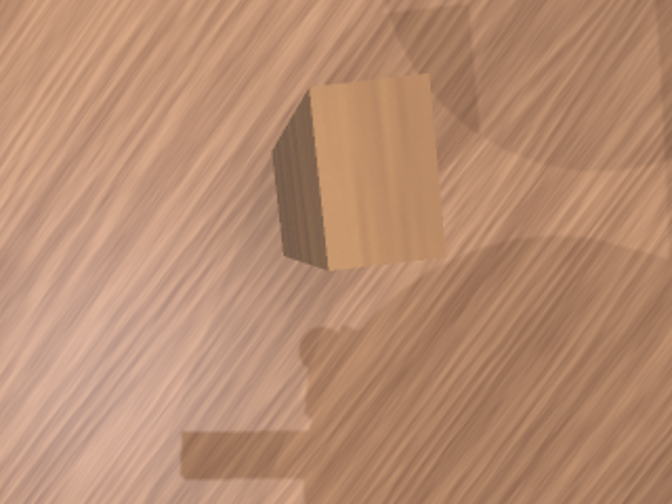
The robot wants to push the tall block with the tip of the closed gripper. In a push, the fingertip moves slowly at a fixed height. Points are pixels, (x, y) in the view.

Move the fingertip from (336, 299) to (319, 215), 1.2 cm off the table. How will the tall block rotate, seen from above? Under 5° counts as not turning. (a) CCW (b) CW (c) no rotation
c
